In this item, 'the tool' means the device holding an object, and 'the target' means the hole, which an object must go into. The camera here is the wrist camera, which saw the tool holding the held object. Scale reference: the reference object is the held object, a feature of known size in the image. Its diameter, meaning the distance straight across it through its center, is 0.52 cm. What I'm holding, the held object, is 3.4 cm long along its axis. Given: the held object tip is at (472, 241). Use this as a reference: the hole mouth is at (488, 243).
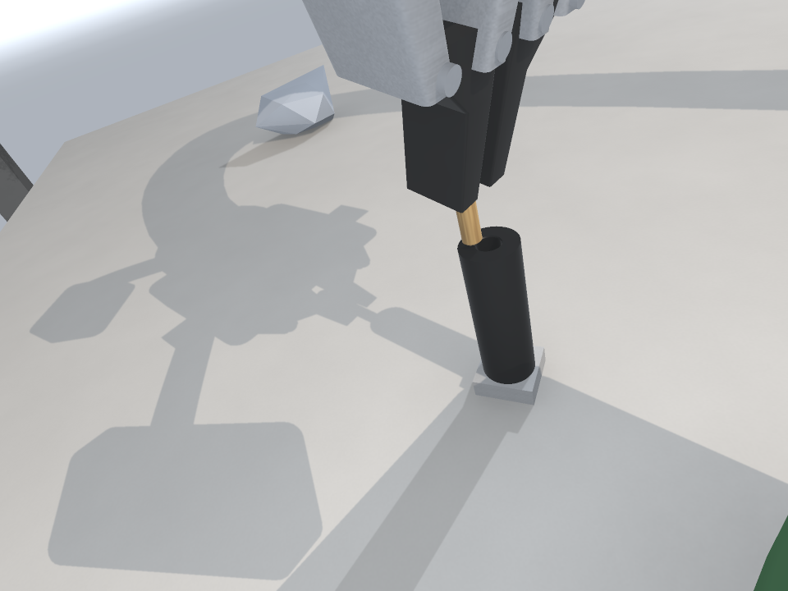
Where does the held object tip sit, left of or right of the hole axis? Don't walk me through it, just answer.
left
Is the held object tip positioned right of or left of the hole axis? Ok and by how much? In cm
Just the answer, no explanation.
0.39 cm left
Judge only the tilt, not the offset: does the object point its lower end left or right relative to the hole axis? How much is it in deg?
0°
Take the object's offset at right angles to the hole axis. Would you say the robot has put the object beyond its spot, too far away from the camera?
Yes
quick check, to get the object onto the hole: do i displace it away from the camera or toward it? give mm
toward the camera, 0.7 mm
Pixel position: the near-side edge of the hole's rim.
(489, 250)
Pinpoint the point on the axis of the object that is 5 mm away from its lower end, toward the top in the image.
(469, 224)
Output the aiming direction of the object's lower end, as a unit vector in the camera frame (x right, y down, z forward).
[0.26, 0.76, 0.59]
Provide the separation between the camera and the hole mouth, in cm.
12.2 cm
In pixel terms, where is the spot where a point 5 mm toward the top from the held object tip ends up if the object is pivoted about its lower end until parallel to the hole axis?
(469, 224)
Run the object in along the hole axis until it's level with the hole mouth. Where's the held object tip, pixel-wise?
(473, 244)
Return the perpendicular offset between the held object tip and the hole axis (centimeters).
0.39
